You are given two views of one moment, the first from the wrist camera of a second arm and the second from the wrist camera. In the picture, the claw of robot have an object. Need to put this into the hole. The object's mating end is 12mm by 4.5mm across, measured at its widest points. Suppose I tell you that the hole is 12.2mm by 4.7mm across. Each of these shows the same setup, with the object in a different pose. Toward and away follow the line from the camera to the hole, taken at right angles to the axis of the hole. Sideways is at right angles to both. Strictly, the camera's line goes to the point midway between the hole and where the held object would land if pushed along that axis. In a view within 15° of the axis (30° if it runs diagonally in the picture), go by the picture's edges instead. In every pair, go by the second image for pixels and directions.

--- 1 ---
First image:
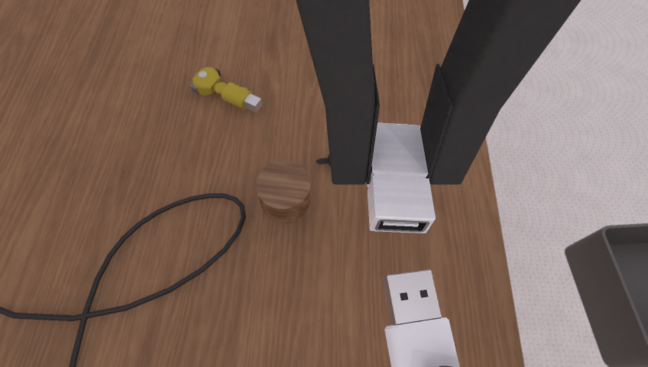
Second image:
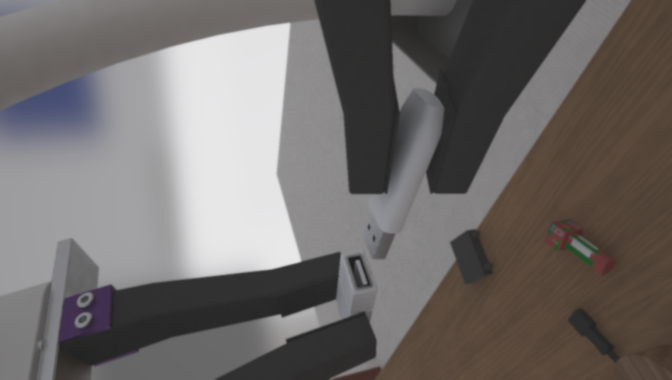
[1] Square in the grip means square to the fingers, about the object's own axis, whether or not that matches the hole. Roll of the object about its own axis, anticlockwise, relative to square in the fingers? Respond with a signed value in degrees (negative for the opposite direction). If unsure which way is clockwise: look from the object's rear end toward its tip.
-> 13
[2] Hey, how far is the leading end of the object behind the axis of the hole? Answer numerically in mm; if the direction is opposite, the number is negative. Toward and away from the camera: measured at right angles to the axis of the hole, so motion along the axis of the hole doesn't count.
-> 2.4
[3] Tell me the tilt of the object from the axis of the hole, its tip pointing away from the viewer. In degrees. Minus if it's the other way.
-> -14
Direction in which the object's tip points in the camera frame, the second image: [-0.23, 0.81, 0.53]

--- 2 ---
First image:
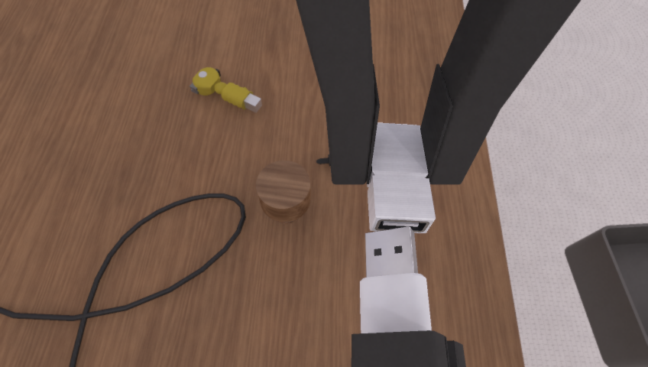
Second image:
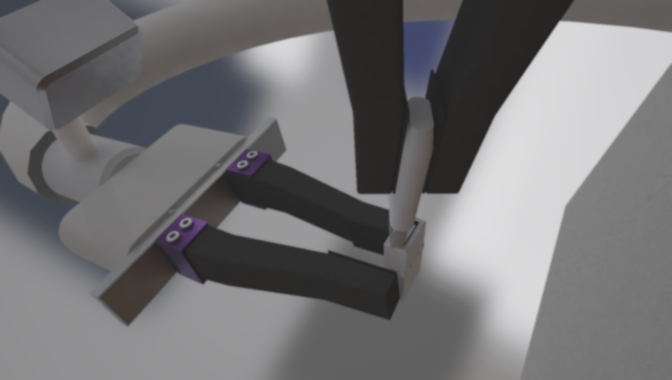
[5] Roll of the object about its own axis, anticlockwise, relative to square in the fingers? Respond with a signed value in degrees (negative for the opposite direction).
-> -3
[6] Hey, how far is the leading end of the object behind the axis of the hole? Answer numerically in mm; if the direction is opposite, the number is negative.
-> -3.0
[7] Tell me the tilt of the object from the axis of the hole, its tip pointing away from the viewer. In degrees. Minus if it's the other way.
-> 2
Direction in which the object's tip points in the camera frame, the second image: [0.00, 0.65, 0.76]

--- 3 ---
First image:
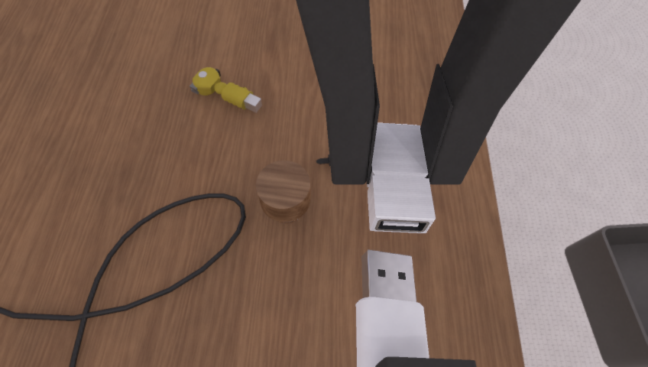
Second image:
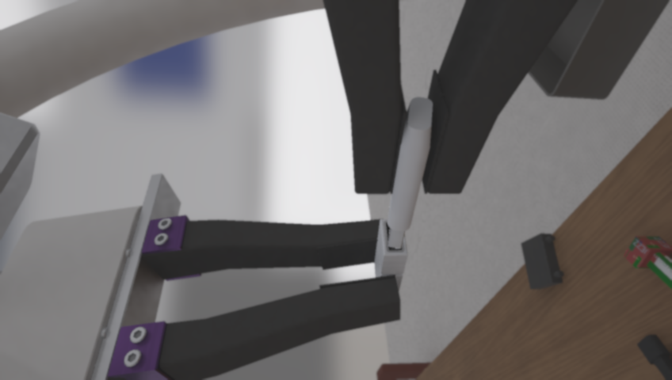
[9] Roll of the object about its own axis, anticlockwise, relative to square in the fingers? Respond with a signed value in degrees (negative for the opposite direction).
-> -12
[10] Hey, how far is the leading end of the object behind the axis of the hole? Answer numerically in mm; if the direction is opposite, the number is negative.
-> -5.1
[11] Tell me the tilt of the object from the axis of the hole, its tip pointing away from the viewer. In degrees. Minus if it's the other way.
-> 1
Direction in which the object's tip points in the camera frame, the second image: [0.00, 0.65, 0.76]

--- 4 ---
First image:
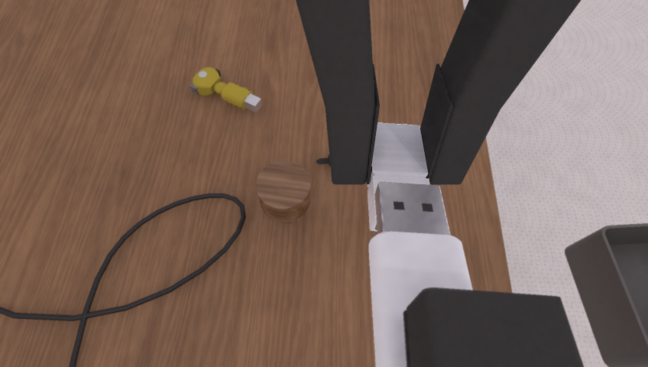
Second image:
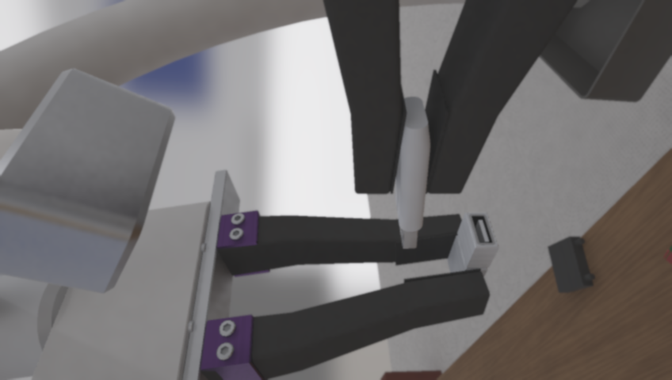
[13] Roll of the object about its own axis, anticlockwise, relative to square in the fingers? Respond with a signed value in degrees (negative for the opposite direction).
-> 0
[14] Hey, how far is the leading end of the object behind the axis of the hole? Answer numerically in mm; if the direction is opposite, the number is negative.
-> -18.3
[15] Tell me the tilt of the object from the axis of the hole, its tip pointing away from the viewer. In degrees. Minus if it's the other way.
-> 4
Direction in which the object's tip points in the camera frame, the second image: [0.10, 0.66, 0.75]
